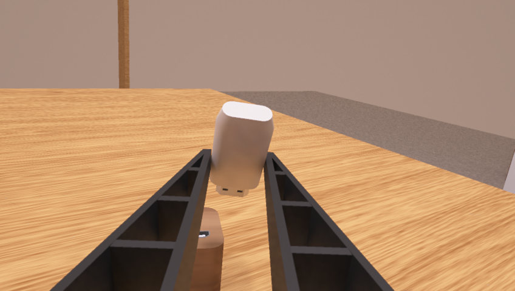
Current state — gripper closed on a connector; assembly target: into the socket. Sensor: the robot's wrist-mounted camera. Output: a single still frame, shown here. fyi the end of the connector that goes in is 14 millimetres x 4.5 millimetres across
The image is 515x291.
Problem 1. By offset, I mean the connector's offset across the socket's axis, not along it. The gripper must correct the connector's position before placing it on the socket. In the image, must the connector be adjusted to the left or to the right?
To the left
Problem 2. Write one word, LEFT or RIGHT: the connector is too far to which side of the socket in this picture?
RIGHT
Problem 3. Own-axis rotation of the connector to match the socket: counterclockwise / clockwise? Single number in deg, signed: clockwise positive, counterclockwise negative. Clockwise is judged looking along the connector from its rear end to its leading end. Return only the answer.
-10
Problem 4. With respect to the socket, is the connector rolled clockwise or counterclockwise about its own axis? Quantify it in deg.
10° clockwise
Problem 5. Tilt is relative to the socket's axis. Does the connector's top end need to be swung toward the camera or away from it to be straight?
The top end needs to be swung away from the camera.
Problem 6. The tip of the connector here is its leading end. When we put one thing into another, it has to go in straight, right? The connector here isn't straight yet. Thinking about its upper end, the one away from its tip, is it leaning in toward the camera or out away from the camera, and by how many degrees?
In toward the camera, 30 degrees.
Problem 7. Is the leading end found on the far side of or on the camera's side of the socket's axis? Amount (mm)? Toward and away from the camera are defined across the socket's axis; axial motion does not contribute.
7 mm to the camera's side
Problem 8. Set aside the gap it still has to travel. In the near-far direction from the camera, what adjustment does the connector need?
Move it farther from the camera.
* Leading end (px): (231, 192)
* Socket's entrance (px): (193, 234)
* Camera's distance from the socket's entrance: 17.5 cm
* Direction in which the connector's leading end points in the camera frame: [-0.16, 0.68, 0.72]
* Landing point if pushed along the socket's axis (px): (227, 243)
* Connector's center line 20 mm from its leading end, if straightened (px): (235, 147)
